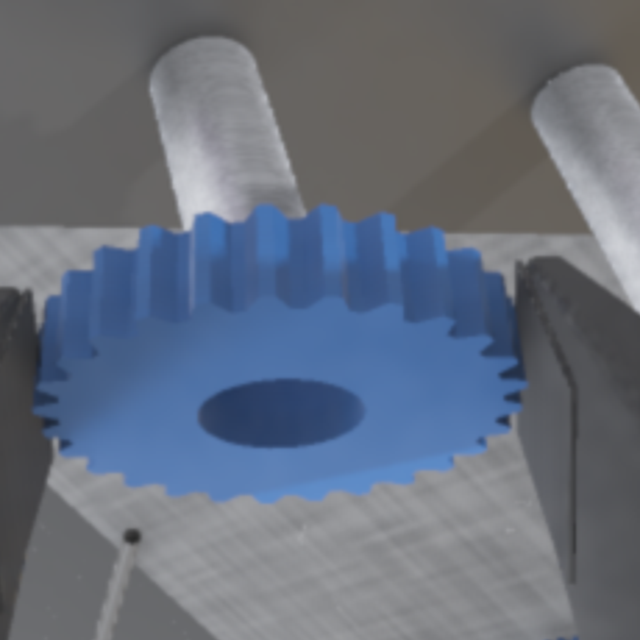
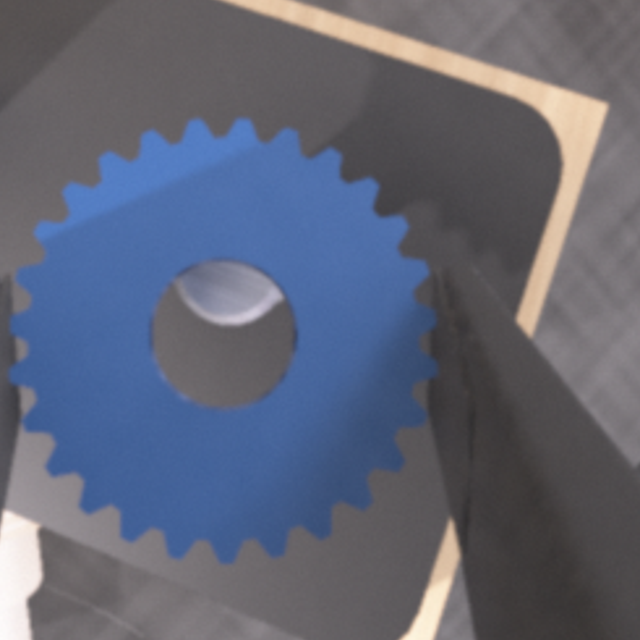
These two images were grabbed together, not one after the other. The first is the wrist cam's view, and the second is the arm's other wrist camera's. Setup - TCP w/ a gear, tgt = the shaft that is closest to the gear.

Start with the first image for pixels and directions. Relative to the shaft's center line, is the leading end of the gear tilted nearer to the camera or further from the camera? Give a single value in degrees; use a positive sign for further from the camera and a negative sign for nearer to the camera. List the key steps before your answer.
If it were straight, the gear would be seen about 56° from end-on
It's seen about 63° from end-on
Its tail end leans 63 - 56 = 7° further from the camera, so its leading end points nearer to the camera
So: -7

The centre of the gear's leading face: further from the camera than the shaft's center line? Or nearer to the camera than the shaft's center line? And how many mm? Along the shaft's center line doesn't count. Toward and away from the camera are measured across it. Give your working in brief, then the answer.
The first image: leading end at (278, 332), shaft at (274, 325)
The second image: leading end at (222, 333), shaft at (226, 265)
Let g be the gap along the axis, d the offset away from the first image's camera, and s the offset to the right in the first image
s ≈ 0.1 mm
In the first image it looks 0.6 mm out along the axis: 0.82 g + 0.57 d = 0.6
In the second image it looks 5.5 mm across the axis (down is positive): -0.95 d - 0.32 s = 5.5
Solving: g = 4.8 mm, d = -5.8 mm
So: 5.8 mm nearer

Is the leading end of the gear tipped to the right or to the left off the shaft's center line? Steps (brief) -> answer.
Leading end at (278, 332)
10 mm back along its center line: (282, 448)
If it were straight, that would be at (308, 436)
The difference has a component of 28.1 px to the left
At about 12.95 px/mm, that's 28.1 / 12.95 = 2.2 mm
Its tail end leans asin(2.2 / 10) = 13° that way, so its leading end points to the right
So: right

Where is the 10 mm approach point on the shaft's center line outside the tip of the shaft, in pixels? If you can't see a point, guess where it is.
(302, 421)

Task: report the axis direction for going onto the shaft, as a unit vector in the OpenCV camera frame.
[-0.23, -0.68, 0.70]

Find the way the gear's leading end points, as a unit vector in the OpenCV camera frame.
[-0.04, -0.79, 0.61]

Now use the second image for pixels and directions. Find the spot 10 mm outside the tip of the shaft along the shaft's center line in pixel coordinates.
(204, 276)

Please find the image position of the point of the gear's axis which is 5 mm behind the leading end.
(222, 333)

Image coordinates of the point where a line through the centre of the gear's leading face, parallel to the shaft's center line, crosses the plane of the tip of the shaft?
(233, 326)

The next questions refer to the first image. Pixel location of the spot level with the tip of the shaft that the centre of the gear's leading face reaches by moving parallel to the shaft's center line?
(264, 286)
